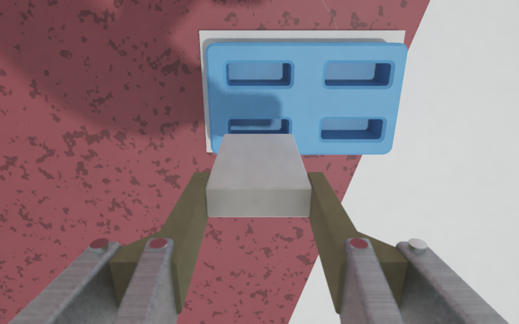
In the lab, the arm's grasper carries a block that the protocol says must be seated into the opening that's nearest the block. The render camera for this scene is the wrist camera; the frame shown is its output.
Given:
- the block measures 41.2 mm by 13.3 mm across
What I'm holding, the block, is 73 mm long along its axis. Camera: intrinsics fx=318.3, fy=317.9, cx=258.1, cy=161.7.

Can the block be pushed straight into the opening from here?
Yes. It's lined up and straight, so slide it straight in.
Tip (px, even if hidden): (258, 144)
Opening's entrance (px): (258, 130)
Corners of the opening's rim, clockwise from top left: (227, 119), (289, 119), (288, 140), (228, 140)
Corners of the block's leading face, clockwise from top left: (224, 134), (292, 134), (291, 153), (225, 153)
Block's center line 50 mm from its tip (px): (258, 178)
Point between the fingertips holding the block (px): (258, 190)
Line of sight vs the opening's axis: 16°
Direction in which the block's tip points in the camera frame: [0.00, -0.36, 0.93]
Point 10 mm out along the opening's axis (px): (258, 134)
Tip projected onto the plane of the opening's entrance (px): (258, 130)
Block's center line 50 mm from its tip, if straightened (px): (258, 178)
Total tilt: 0°
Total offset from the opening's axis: 0.0 mm
